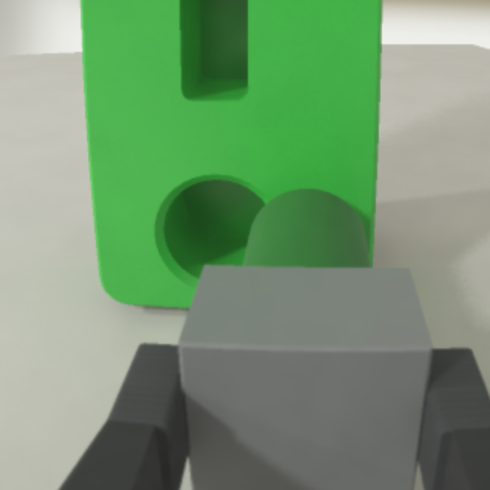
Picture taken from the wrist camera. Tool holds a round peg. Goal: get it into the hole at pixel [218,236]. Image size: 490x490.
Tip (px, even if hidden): (307, 240)
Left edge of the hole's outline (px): (162, 226)
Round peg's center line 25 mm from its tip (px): (306, 286)
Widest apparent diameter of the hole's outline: 114 px
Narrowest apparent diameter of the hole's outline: 103 px
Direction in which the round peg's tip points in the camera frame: [0.03, -0.24, 0.97]
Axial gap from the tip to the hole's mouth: 1.9 mm
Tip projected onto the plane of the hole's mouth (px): (307, 237)

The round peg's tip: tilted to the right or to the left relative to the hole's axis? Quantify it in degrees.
0°

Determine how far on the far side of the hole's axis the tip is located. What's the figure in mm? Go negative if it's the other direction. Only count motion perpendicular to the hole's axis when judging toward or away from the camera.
-3.9

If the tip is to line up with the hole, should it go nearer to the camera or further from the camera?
Further

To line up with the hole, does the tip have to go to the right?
No
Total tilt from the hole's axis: 0°
